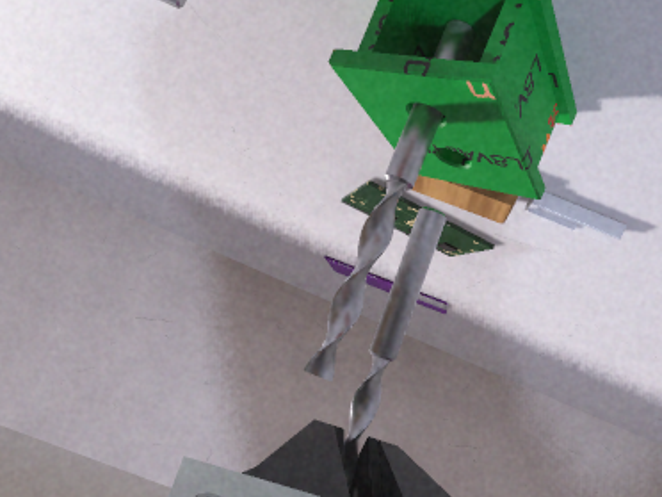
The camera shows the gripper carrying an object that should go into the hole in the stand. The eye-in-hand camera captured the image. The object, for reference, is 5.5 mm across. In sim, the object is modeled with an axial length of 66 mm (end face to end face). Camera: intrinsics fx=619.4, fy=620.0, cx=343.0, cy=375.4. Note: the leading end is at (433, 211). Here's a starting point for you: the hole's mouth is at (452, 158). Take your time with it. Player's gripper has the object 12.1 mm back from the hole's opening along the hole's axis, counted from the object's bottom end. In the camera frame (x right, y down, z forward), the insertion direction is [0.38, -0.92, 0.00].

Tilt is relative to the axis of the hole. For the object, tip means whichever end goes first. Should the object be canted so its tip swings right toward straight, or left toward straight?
Right

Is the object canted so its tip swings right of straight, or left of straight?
Left

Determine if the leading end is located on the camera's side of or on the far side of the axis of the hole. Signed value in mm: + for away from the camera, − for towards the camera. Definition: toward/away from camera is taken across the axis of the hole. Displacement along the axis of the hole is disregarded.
-4

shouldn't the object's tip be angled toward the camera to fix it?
no

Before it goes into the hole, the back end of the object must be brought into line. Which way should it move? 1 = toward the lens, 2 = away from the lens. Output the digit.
1

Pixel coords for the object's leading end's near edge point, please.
(434, 209)

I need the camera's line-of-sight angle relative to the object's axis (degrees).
78

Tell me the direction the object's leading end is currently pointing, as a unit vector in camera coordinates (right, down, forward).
[0.33, -0.94, -0.08]

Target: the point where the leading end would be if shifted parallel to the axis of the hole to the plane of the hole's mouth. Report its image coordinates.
(458, 152)

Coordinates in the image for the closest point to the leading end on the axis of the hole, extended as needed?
(429, 215)
